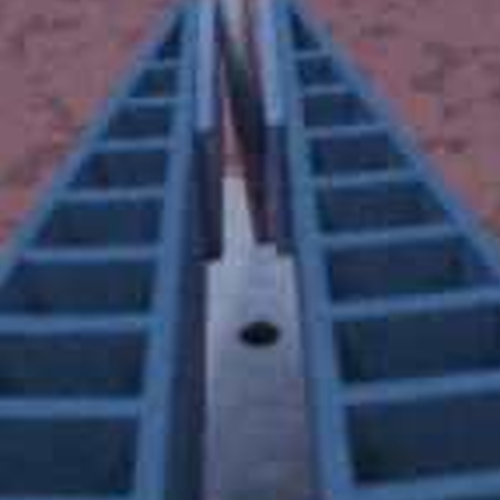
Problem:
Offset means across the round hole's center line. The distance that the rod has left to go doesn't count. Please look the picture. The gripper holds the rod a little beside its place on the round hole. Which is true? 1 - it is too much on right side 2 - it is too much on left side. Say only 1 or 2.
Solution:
1
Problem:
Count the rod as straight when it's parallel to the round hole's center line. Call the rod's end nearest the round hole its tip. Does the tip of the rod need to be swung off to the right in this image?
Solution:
No.
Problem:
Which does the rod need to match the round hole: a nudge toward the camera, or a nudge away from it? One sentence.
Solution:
It needs a nudge toward the camera.
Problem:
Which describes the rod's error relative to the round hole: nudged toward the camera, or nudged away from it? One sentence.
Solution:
It's nudged away from the camera.
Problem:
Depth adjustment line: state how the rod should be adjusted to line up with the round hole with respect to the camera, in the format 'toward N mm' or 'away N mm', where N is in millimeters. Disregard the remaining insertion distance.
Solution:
toward 6.6 mm
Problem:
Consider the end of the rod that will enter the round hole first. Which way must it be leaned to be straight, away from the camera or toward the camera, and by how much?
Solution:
Away from the camera, 30°
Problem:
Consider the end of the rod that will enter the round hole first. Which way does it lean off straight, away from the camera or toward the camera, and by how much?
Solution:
Toward the camera, 30°
